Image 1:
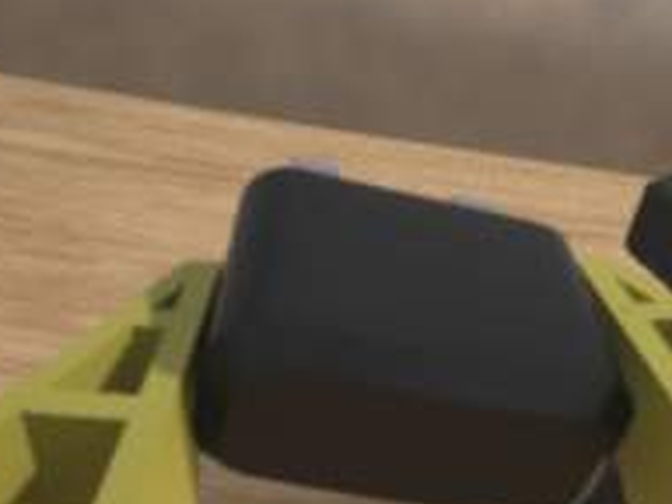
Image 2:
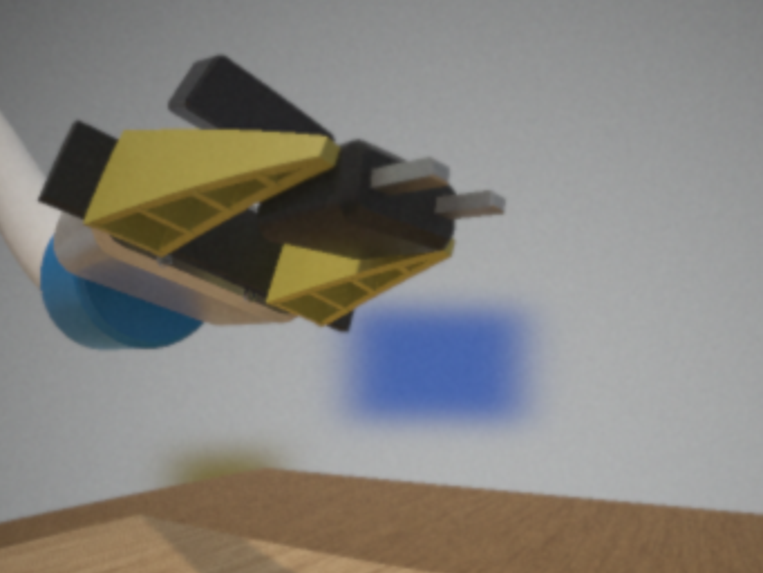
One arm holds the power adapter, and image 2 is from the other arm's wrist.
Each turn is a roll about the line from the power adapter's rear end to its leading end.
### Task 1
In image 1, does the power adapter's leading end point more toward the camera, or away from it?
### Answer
away
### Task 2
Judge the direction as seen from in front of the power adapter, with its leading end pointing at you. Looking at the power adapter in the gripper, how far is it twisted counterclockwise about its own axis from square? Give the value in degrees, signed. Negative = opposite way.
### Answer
15
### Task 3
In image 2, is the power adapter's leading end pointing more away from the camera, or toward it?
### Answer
toward
